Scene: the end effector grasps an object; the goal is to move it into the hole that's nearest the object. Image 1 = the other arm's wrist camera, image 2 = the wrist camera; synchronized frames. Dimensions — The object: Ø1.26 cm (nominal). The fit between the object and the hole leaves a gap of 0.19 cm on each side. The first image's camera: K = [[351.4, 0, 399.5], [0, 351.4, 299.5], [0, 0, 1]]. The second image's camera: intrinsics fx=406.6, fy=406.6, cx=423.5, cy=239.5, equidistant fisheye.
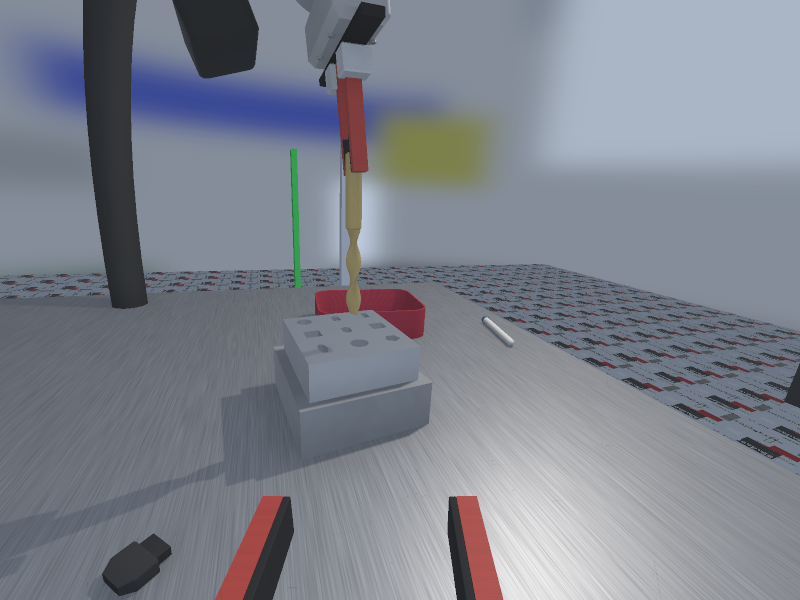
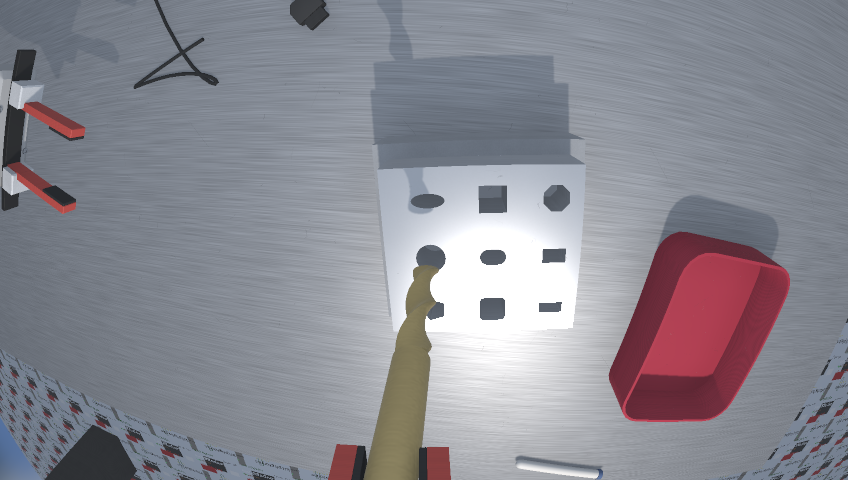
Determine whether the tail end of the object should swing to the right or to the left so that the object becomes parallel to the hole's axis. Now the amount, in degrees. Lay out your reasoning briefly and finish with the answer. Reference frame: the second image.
Leading end at (426, 270)
50 mm back along its center line: (416, 326)
If it were straight, that would be at (413, 326)
The difference has a component of 2.9 px to the right
At about 2.71 px/mm, that's 2.9 / 2.71 = 1.1 mm
Its tail end leans asin(1.1 / 50) = 1° that way, so its leading end points to the left
So: 1° left

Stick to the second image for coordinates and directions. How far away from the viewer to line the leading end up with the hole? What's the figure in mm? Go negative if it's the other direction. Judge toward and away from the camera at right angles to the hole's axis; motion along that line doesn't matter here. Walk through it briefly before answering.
The second image: leading end at (426, 270), hole at (430, 258)
The first image: leading end at (353, 312), hole at (359, 342)
Let g be the gap along the axis, d the offset away from the second image's camera, and s the offset to the right in the second image
s ≈ -1.2 mm
In the second image it looks 6.1 mm out along the axis: 0.4 g + 0.92 d + 0.01 s = 6.1
In the first image it looks 25.6 mm out along the axis: 0.92 g + 0.05 d + 0.39 s = 25.6
Solving: g = 28.7 mm, d = -5.8 mm
So: 5.8

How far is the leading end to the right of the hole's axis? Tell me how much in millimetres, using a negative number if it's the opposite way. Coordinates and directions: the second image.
-1.2
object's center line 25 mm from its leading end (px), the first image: (353, 284)
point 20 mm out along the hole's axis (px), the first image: (359, 321)
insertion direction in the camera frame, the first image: [-0.05, 0.96, 0.28]
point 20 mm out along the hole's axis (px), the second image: (427, 274)
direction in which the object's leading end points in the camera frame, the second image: [0.07, -0.35, 0.94]
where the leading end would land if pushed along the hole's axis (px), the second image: (430, 248)
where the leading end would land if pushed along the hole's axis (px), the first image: (352, 343)
